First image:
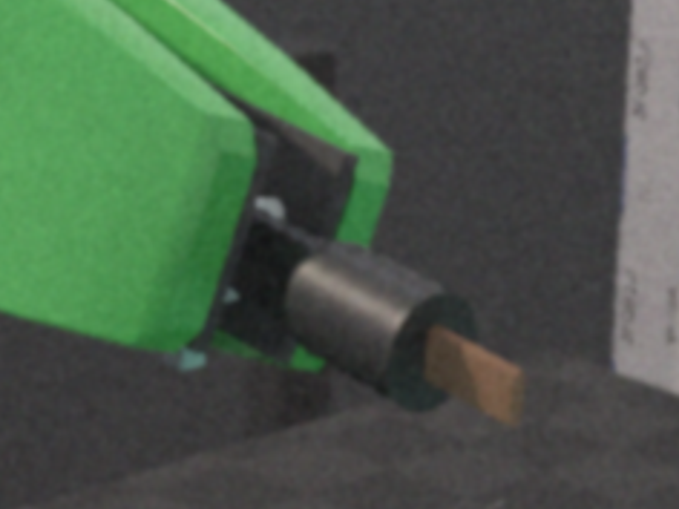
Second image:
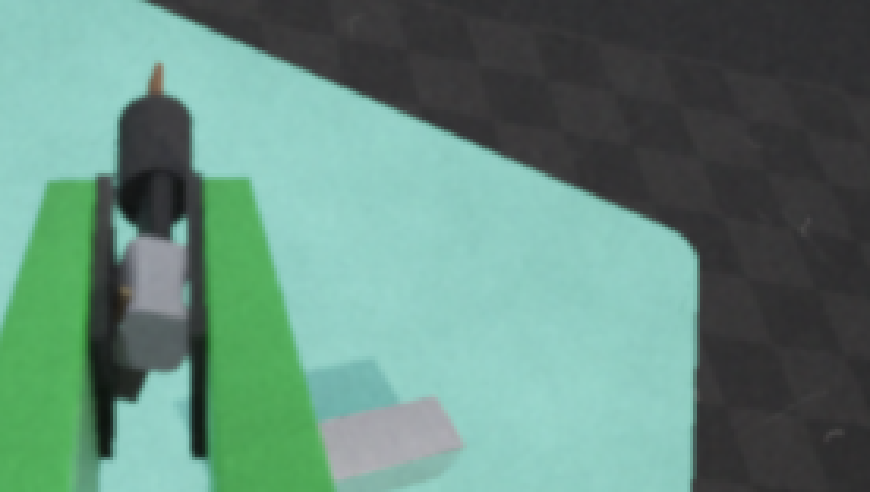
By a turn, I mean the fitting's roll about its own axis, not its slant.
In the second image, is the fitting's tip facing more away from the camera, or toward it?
away

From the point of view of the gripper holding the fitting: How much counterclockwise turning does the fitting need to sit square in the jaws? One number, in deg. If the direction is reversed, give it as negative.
18

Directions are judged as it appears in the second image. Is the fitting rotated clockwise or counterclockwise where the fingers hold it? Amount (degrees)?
clockwise, 18 deg
